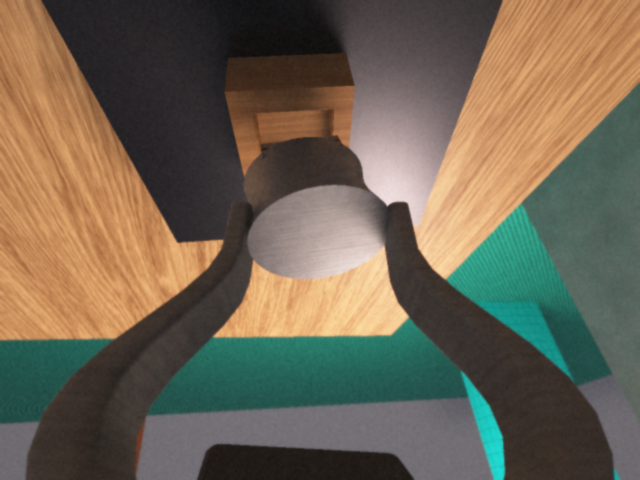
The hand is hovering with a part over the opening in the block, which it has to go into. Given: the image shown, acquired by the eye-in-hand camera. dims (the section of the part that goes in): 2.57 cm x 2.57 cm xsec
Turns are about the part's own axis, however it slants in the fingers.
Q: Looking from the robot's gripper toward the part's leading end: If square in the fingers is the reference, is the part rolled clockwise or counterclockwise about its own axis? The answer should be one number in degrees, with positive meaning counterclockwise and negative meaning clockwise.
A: 2

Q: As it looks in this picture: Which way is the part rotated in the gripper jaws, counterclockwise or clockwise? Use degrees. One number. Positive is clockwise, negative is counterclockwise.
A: -2
